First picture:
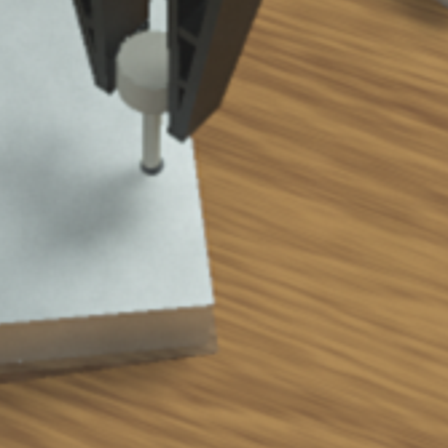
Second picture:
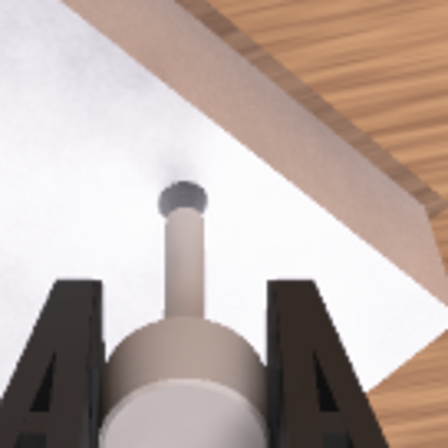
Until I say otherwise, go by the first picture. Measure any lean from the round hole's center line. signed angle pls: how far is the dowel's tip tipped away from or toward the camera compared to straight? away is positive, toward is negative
-6°

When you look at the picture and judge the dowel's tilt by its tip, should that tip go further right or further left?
The tip should go further left.

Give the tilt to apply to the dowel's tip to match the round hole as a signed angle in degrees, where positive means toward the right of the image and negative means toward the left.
-2°

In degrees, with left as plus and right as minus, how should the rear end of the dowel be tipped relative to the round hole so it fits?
-2°
